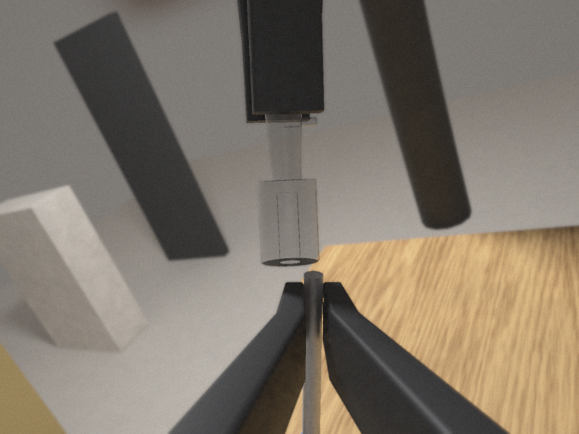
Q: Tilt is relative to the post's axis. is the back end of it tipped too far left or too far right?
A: left

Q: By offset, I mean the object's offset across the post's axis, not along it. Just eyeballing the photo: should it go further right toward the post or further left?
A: It should go further right.

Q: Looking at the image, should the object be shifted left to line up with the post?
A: No

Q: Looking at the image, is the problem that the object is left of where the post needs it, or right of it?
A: It's left of it.

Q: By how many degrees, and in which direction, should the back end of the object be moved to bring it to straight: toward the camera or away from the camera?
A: 13°, toward the camera
